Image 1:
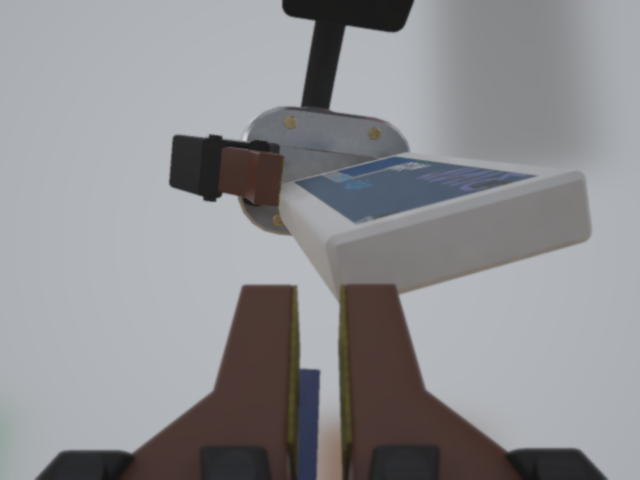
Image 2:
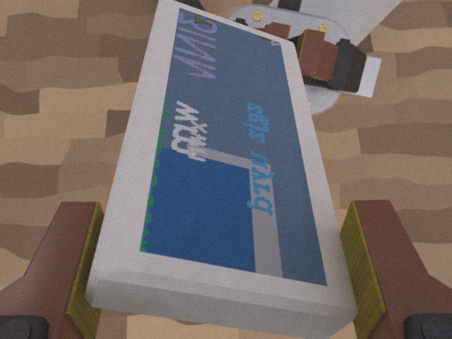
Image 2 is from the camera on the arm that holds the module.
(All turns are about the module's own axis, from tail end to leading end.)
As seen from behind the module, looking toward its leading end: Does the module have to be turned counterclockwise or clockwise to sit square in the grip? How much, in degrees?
Counterclockwise, 20°
